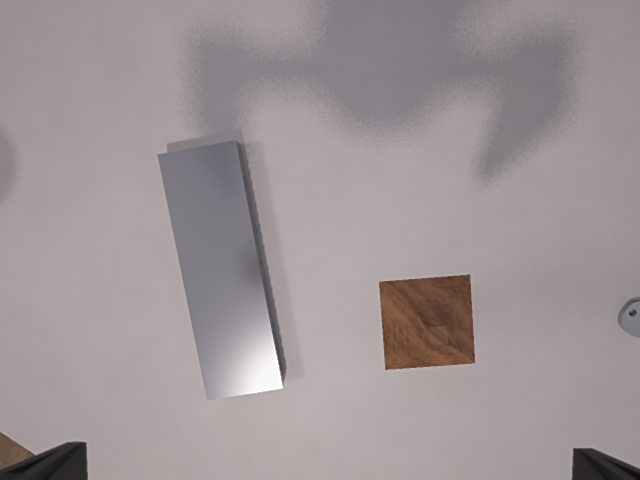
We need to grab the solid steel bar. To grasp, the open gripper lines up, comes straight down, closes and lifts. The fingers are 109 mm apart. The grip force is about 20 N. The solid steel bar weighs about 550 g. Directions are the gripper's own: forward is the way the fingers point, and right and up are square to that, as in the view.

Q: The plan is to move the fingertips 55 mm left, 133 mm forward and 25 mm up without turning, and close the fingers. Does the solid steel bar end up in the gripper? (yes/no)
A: yes
